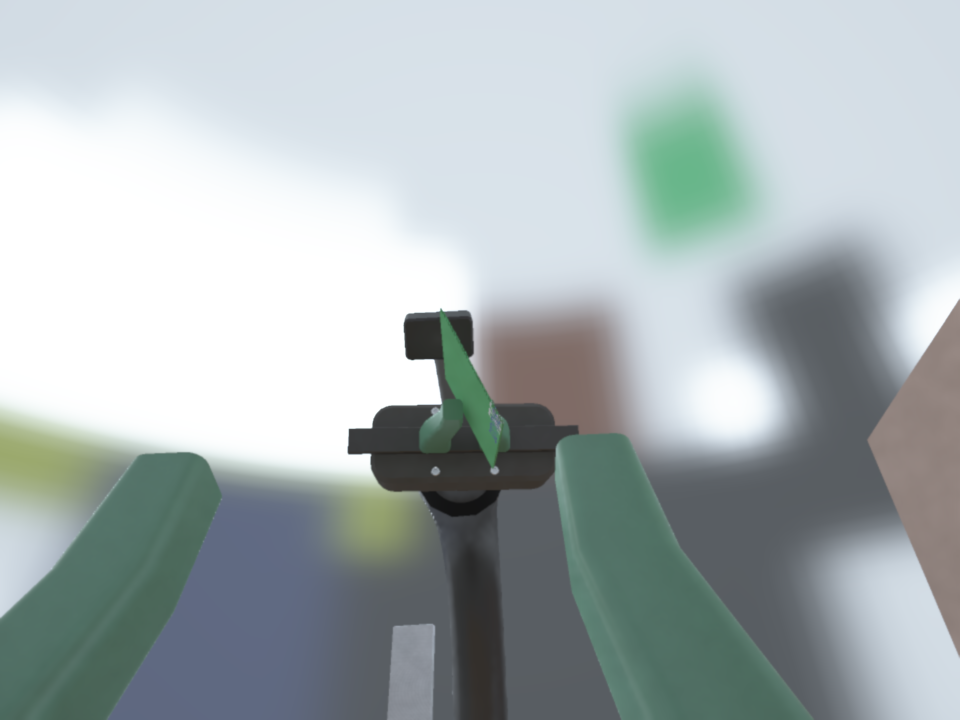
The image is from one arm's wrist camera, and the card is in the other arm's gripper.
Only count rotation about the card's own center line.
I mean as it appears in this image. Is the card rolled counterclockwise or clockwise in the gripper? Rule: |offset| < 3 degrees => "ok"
Counterclockwise
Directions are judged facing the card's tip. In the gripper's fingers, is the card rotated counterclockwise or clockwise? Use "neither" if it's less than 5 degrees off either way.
Counterclockwise
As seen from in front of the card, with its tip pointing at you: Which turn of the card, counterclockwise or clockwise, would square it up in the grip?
Clockwise
